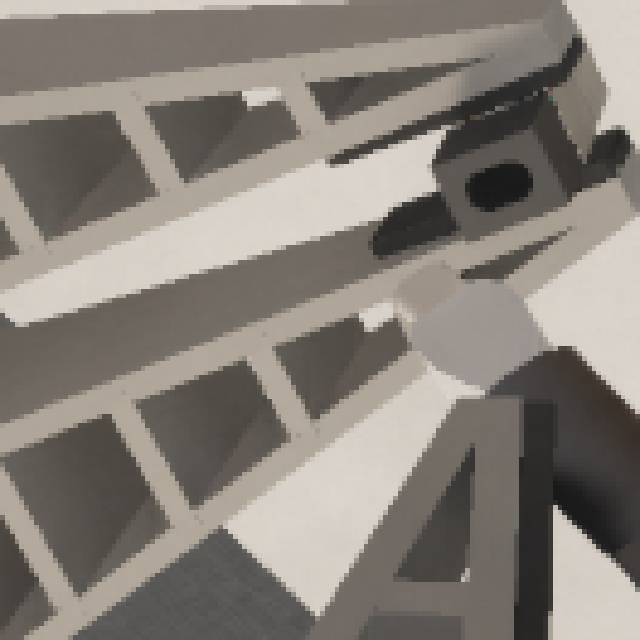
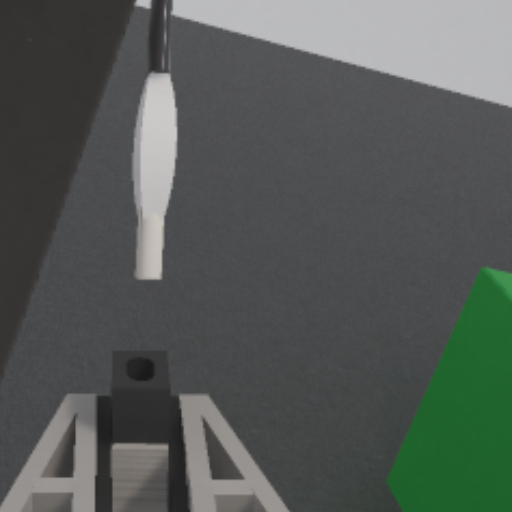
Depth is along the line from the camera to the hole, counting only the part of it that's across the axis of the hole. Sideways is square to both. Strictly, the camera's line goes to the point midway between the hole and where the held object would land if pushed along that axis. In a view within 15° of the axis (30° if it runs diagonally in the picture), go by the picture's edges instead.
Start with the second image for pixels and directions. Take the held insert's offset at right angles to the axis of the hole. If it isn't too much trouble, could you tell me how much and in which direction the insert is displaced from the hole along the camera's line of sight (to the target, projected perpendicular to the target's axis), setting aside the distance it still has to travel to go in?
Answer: 4 mm toward the camera
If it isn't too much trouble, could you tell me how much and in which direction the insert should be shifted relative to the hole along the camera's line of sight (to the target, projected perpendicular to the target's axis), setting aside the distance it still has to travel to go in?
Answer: 4 mm away from the camera
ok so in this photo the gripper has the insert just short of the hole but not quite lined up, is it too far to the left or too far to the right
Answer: too far to the right
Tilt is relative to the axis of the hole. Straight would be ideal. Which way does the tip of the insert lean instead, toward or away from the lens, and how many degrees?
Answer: Toward the lens, 28°
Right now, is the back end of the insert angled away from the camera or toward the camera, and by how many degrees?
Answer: Away from the camera, 28 degrees
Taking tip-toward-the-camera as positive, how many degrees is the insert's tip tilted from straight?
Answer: 28 degrees
